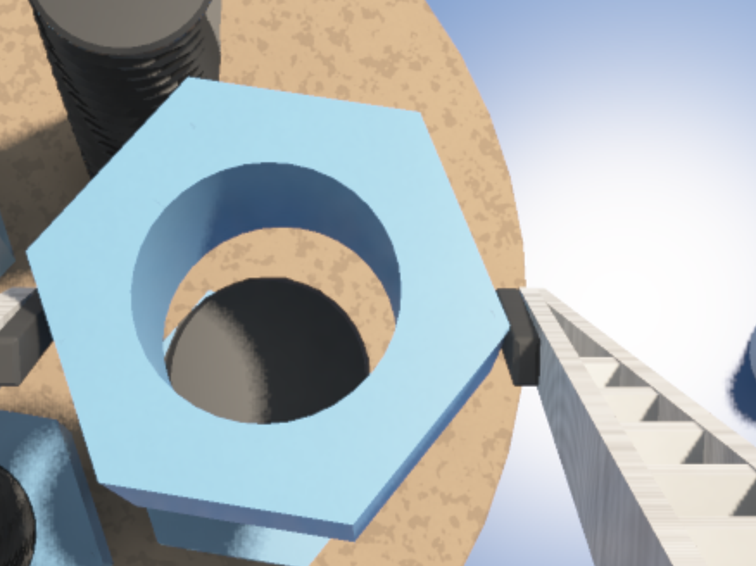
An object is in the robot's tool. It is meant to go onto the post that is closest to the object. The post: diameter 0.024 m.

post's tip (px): [269, 376]
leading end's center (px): [279, 338]
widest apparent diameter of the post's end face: 195 px
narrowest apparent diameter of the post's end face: 192 px
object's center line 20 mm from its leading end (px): [266, 290]
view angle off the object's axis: 13.1°

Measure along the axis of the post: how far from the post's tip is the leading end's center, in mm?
Can't tell exactly when looking along the axis: roughly 6 to 22 mm. A side view would settle it.
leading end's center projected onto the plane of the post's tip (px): [275, 354]

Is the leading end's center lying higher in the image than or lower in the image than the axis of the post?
higher

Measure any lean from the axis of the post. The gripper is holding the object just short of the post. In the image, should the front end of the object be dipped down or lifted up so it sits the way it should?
up

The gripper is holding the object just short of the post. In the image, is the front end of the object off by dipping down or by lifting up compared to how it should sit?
down

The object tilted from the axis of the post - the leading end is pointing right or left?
right

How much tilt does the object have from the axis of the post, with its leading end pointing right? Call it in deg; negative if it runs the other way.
+5.9
